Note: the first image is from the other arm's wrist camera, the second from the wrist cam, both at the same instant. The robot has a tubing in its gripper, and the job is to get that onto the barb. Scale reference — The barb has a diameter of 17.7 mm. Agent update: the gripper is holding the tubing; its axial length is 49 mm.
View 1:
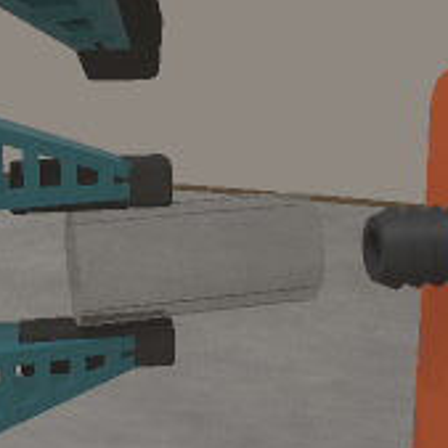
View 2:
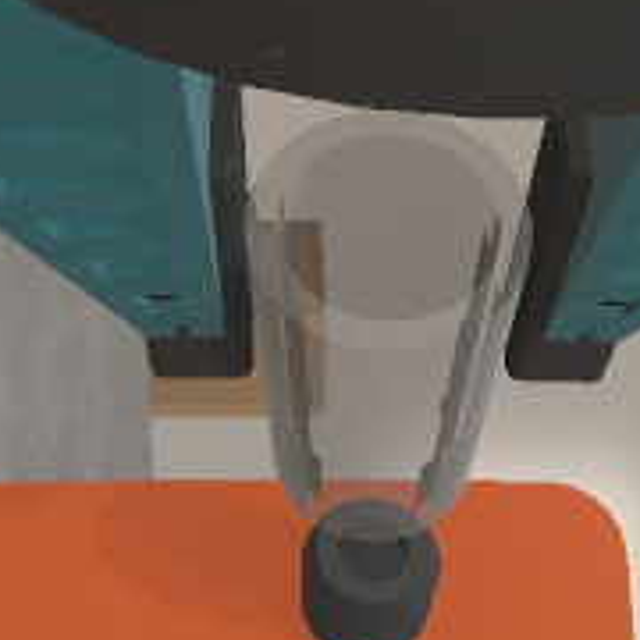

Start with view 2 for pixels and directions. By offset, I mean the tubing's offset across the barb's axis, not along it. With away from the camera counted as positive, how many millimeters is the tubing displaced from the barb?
8 mm
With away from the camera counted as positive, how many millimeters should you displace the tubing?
-8 mm
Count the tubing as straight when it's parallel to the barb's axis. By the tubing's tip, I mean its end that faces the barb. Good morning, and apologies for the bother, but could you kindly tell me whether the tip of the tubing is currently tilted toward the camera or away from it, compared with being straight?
Away
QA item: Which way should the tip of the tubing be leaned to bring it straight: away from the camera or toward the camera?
The tip should be leaned 4° toward the camera.
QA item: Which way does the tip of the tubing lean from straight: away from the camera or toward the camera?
The tip leans 4° away from the camera.
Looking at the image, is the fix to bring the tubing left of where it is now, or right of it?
The fix is to bring it right.
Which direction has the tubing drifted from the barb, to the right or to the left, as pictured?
It has drifted to the left.
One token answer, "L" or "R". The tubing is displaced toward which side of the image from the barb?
L
